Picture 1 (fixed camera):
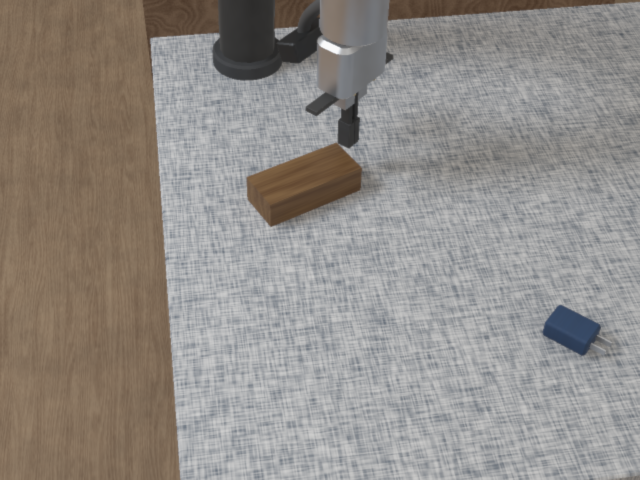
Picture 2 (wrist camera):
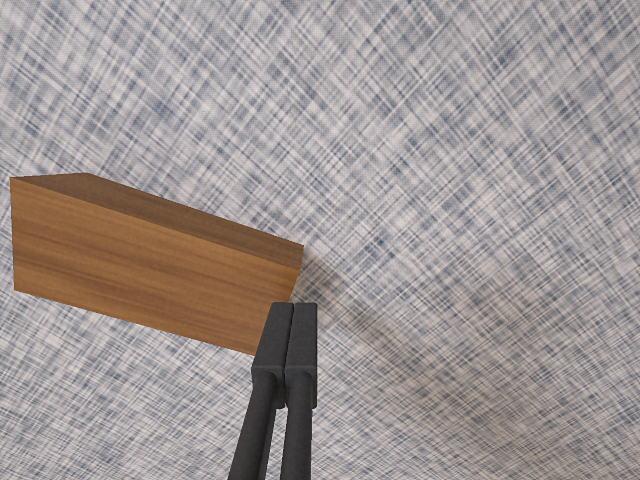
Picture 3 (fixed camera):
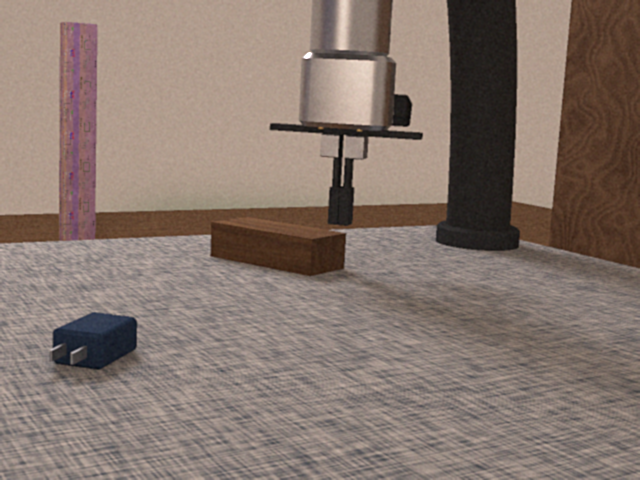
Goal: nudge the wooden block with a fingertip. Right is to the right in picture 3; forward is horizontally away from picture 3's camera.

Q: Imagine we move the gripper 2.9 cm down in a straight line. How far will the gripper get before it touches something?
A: About 1.2 cm
